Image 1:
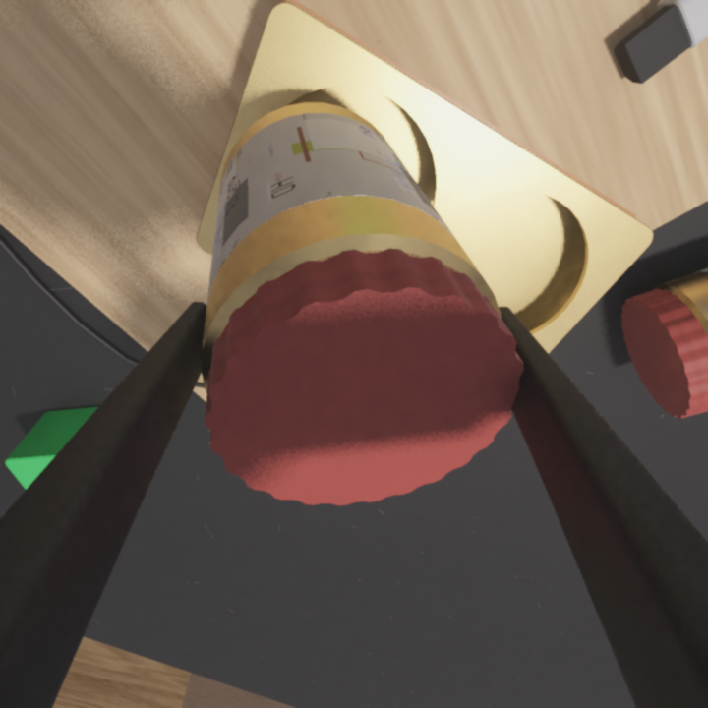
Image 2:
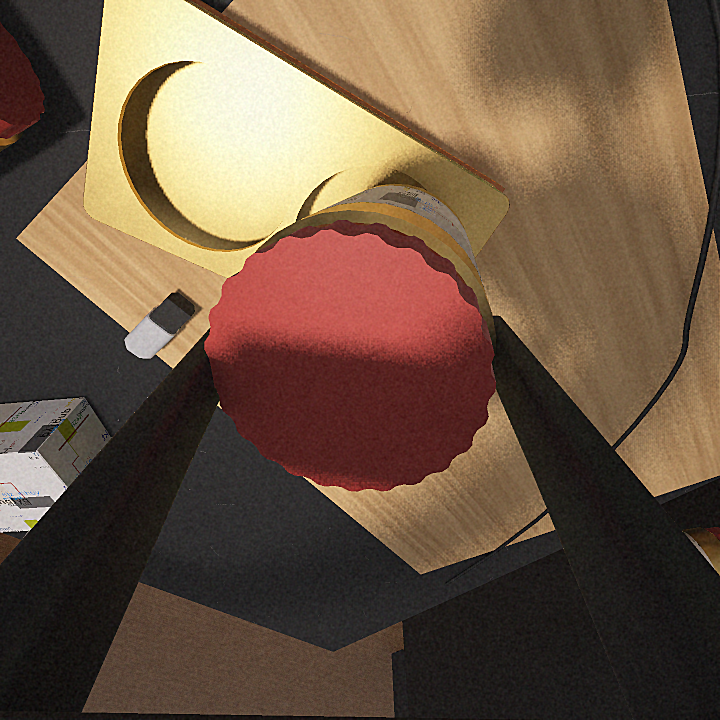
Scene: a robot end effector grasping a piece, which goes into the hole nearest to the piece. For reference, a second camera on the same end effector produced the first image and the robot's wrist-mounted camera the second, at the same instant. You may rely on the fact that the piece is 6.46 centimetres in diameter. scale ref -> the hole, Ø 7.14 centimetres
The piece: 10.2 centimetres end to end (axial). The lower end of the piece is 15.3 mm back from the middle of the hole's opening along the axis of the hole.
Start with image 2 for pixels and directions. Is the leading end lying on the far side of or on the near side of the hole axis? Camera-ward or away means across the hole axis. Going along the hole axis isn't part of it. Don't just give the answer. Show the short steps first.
Image 2: leading end at (394, 264), hole at (369, 250)
Image 1: leading end at (313, 201), hole at (343, 192)
Let g be the gap along the axis, d the offset away from image 2's camera, and s the offset to the right in image 2
s ≈ 10.4 mm
In image 2 it looks 6.5 mm out along the axis: 0.33 g + 0.94 d - 0.08 s = 6.5
In image 1 it looks 3.7 mm out along the axis: 0.26 g - 0.95 d + 0.18 s = 3.7
Solving: g = 15.6 mm, d = 2.3 mm
Answer: far side

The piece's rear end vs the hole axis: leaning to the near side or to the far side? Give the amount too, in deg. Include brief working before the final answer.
Leading end at (394, 264)
50 mm back along its center line: (377, 302)
If it were straight, that would be at (403, 321)
The difference has a component of 20.5 px to the near side
At about 2.71 px/mm, that's 20.5 / 2.71 = 7.6 mm
Its rear end leans asin(7.6 / 50) = 9° that way, so its leading end points to the far side
Answer: near side, 9 degrees

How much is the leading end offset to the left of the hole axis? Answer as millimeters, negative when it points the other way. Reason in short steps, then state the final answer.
Leading end at (394, 264), hole at (369, 250)
Gap along the axis ≈ 15.3 mm
Pushed straight in, it lands at (392, 252)
Its miss has a component of 22.4 px right
Scale that way ≈ 2.16 px/mm
Offset = 22.4 / 2.16 = 10.4 mm
Answer: -10.4

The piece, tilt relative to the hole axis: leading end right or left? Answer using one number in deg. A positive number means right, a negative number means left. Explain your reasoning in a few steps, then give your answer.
Leading end at (394, 264)
50 mm back along its center line: (377, 302)
If it were straight, that would be at (403, 321)
The difference has a component of 23.8 px left
At about 3.07 px/mm, that's 23.8 / 3.07 = 7.8 mm
Its rear end leans asin(7.8 / 50) = 9° that way, so its leading end points right
Answer: 9
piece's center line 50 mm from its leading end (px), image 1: (332, 276)
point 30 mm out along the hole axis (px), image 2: (370, 275)
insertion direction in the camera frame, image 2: [0.01, -0.57, 0.82]
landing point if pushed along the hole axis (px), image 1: (316, 190)

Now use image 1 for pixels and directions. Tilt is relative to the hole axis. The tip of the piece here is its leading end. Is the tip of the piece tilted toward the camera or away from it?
toward

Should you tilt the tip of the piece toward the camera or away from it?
away
